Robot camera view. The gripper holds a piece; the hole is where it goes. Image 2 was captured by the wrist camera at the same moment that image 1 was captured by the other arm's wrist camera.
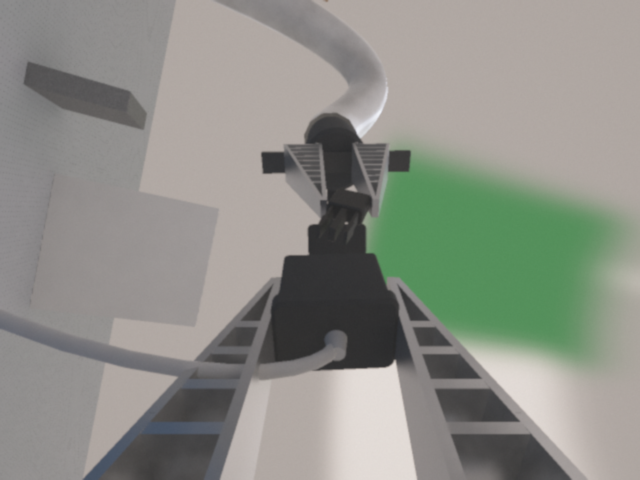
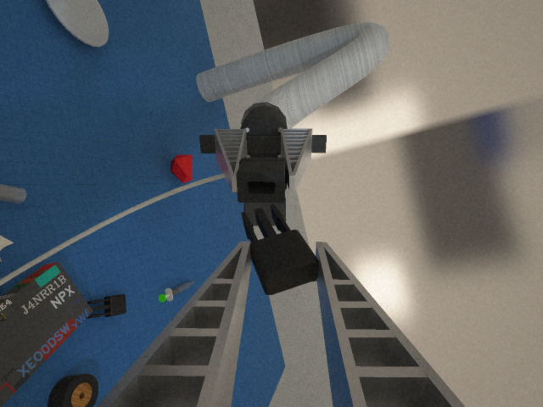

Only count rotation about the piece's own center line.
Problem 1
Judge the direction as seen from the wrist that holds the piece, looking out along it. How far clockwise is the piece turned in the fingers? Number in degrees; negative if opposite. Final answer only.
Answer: -6.1
